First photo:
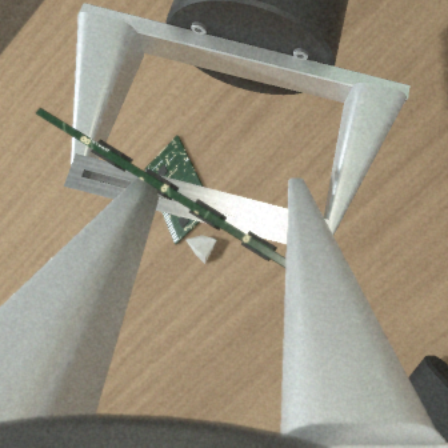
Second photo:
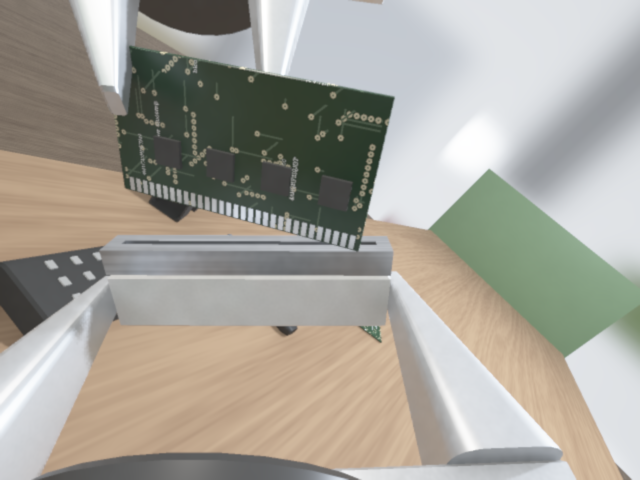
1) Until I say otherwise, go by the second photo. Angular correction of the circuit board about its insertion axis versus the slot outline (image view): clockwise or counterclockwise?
counterclockwise
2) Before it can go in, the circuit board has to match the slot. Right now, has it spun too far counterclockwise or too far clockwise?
clockwise
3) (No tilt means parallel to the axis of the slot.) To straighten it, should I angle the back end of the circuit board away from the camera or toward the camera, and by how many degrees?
Away from the camera, 7 degrees
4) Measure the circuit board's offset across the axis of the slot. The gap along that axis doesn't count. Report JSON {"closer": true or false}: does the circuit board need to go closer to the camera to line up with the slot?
{"closer": true}
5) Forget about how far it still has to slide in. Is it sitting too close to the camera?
No
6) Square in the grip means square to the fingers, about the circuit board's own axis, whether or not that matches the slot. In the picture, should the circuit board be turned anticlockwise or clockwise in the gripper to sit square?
anticlockwise
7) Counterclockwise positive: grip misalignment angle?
-30°
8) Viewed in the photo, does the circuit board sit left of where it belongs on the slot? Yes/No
Yes
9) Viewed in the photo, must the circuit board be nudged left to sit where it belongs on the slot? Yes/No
No
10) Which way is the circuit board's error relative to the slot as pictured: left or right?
Left
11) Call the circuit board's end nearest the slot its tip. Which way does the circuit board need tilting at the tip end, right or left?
Right
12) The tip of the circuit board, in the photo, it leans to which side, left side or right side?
left
